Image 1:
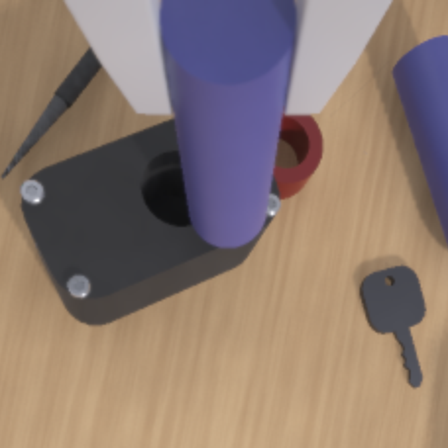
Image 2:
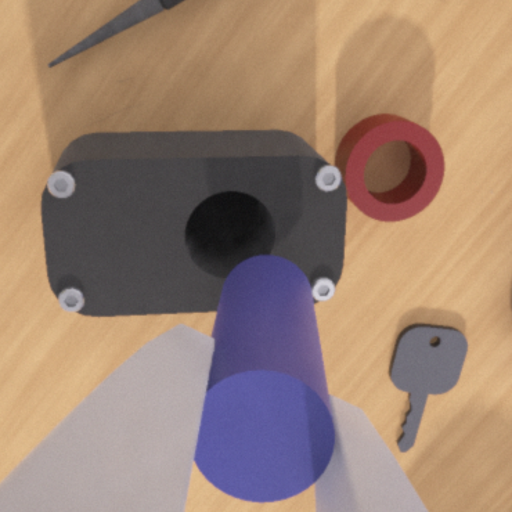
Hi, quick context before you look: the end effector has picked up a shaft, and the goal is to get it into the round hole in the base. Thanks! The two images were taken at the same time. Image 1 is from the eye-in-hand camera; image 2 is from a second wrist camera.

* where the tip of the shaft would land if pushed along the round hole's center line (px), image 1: [222, 221]
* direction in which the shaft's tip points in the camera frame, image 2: [0.03, -0.28, 0.96]
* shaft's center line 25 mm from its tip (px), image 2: [265, 333]

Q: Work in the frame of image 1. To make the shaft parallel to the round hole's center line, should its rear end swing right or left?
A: right

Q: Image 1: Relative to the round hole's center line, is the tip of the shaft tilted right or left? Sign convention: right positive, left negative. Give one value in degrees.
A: 10
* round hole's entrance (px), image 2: [230, 235]
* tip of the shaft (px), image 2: [266, 299]
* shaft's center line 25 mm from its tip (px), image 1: [227, 165]
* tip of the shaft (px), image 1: [227, 209]
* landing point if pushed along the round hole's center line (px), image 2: [261, 286]
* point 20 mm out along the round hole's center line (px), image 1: [186, 155]
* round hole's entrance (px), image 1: [178, 188]

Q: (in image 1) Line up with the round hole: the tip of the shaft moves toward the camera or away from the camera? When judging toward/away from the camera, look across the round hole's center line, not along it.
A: away

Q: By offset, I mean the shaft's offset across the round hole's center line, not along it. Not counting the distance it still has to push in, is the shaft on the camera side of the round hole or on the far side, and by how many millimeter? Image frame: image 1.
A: On the camera side, 4.3 mm.

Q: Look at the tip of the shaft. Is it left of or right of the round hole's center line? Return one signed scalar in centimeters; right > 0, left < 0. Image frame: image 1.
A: 1.54

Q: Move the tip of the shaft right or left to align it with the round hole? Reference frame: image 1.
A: left
